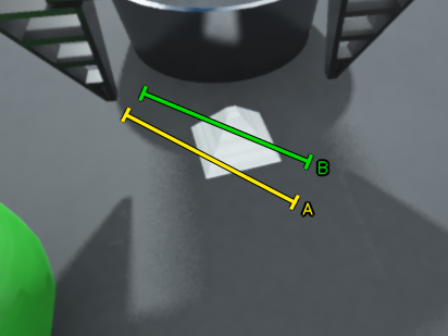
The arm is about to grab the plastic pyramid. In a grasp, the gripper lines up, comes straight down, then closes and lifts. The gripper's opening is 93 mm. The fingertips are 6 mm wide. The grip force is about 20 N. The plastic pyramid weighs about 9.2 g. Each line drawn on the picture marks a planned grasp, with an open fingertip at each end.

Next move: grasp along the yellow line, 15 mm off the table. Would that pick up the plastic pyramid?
No.
